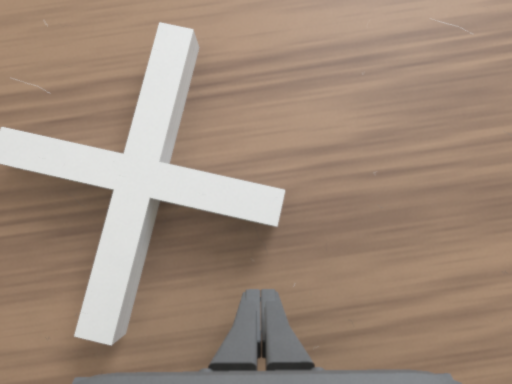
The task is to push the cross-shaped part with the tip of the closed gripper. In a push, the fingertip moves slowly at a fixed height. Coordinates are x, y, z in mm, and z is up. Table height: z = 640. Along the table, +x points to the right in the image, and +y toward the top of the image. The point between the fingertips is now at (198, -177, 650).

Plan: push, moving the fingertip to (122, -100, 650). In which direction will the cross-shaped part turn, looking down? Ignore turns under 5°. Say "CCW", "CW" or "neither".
neither
